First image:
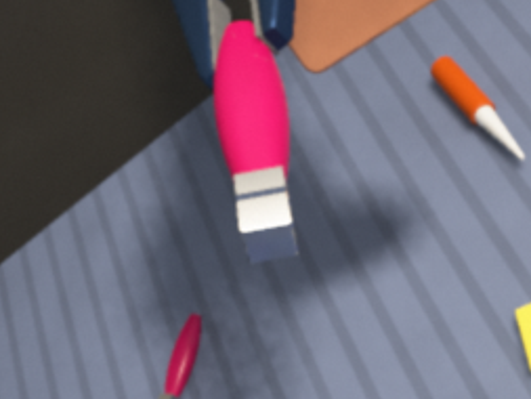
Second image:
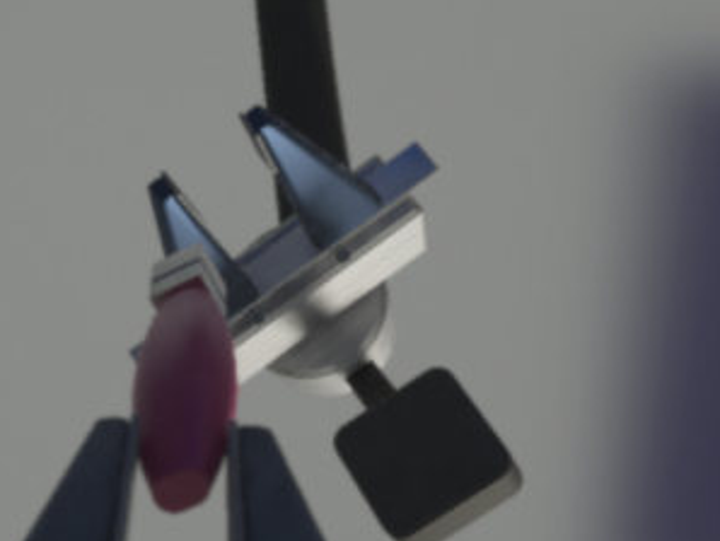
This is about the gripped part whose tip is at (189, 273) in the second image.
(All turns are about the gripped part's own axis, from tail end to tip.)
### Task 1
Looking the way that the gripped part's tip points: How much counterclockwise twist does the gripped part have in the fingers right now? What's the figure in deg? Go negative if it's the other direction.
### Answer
31
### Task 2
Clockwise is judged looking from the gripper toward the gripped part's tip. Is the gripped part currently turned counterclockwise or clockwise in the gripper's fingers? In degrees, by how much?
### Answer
Counterclockwise, 31°
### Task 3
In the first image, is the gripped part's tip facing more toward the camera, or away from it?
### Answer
Toward
